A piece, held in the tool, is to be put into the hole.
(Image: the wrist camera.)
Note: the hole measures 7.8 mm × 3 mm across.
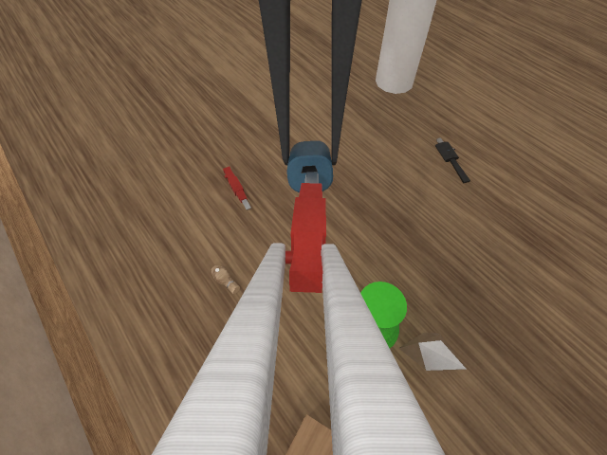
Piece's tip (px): x=312, y=174
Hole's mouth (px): x=309, y=169
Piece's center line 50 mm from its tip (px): x=308, y=233
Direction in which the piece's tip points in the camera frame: [0.04, -0.57, 0.82]
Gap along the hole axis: 4.0 mm
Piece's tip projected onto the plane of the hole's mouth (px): x=312, y=171
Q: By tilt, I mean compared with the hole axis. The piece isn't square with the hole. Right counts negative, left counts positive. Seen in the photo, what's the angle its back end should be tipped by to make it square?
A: -2°
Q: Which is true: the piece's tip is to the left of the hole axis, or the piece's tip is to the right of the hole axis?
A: Right
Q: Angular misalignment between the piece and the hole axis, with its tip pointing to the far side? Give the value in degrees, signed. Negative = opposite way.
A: -6
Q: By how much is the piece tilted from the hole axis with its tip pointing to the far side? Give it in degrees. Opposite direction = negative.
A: -6
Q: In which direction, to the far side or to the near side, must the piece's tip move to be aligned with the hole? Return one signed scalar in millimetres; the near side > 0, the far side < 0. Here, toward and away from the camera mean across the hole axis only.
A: +1.0
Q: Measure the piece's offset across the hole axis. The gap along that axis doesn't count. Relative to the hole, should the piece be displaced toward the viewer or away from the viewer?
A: Toward the viewer
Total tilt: 7°
